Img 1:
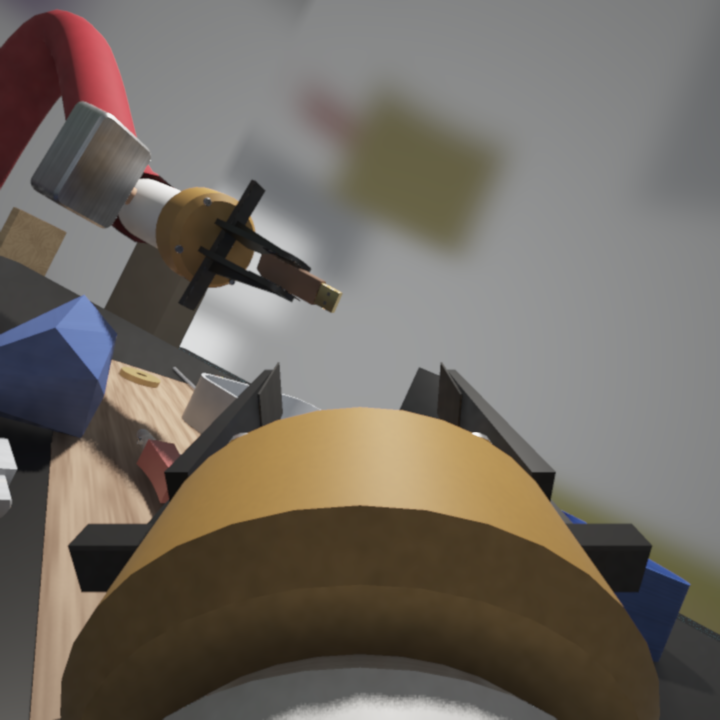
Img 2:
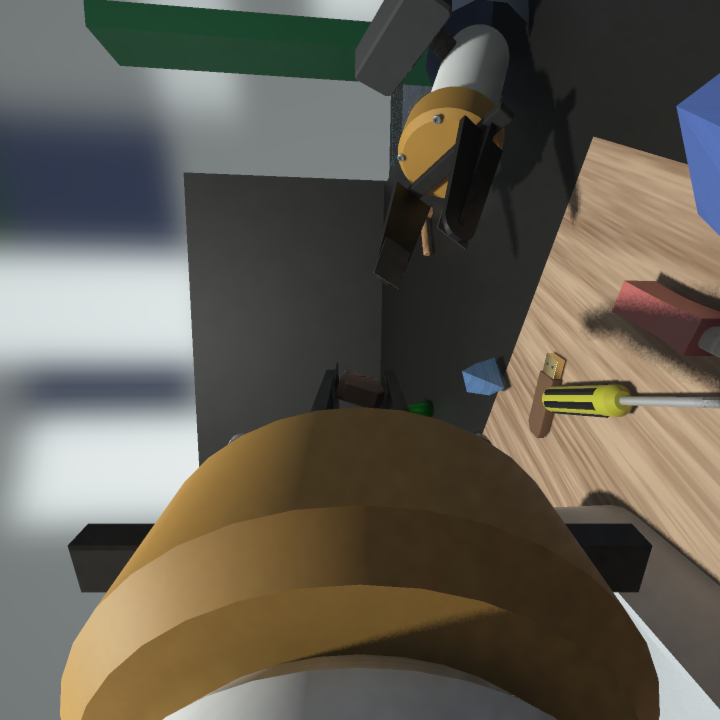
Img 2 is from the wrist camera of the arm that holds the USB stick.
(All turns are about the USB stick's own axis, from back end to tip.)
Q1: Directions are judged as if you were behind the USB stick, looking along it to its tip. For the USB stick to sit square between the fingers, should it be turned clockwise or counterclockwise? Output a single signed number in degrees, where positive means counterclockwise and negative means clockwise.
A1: 19
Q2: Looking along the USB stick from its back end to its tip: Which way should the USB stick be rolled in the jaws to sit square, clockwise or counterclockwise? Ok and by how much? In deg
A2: 19 degrees counterclockwise
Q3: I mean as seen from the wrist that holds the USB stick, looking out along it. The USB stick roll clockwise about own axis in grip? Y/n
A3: yes
